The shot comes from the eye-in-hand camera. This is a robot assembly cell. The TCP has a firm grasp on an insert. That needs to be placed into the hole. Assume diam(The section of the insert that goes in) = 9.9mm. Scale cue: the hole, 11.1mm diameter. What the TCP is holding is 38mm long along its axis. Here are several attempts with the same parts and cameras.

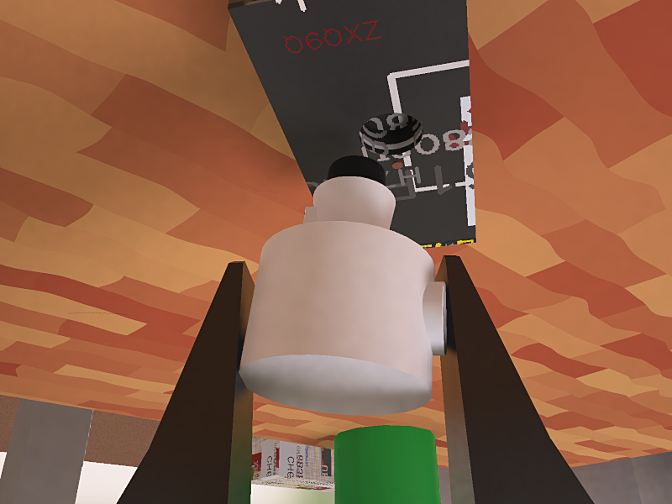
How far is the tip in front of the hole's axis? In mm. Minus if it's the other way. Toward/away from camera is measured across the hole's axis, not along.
-0.6
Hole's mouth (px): (391, 135)
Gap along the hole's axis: 7.3 mm

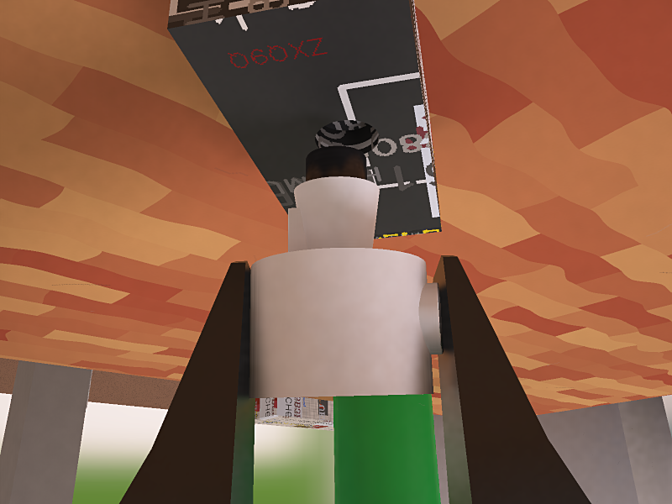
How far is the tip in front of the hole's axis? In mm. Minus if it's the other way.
4.5
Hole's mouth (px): (347, 139)
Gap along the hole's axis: 6.5 mm

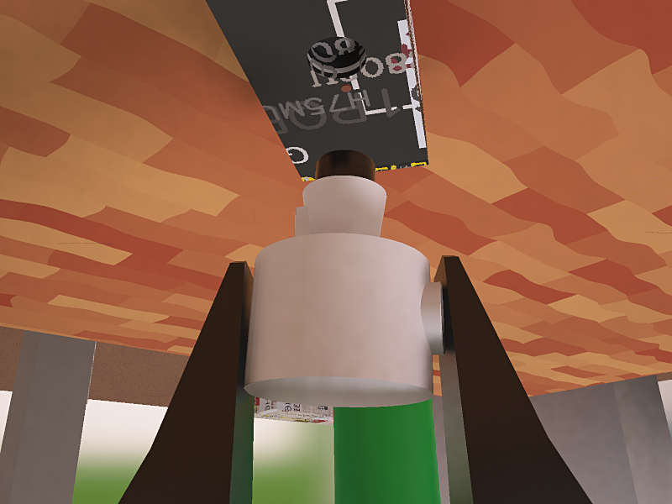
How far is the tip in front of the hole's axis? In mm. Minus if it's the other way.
2.2
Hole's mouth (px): (336, 58)
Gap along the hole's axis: 24.6 mm

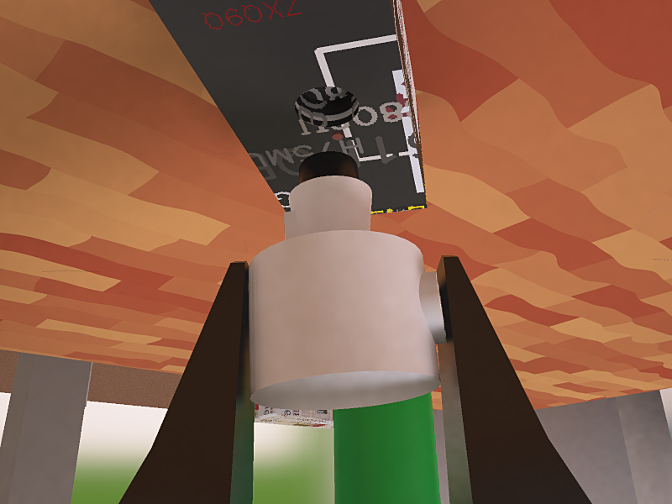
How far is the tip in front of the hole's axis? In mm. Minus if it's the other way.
-1.6
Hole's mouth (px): (327, 107)
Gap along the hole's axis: 10.9 mm

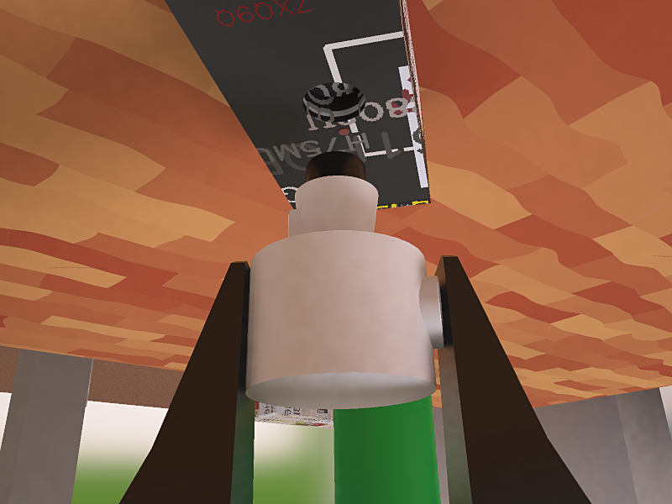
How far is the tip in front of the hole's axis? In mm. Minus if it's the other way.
0.0
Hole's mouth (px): (334, 103)
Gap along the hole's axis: 13.1 mm

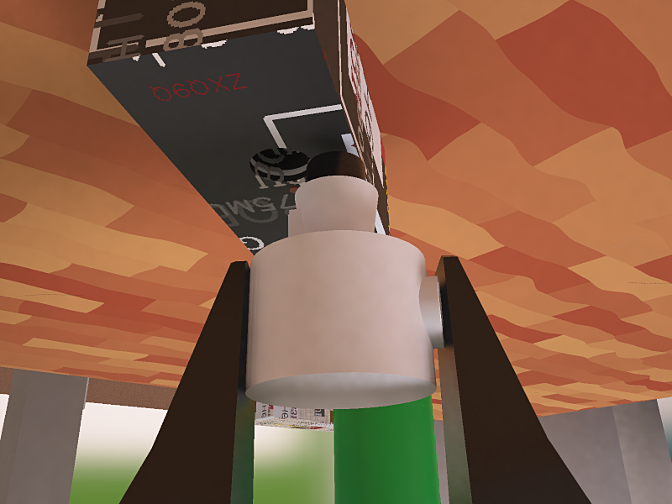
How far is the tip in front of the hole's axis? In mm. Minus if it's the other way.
5.2
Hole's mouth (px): (281, 165)
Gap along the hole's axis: 3.4 mm
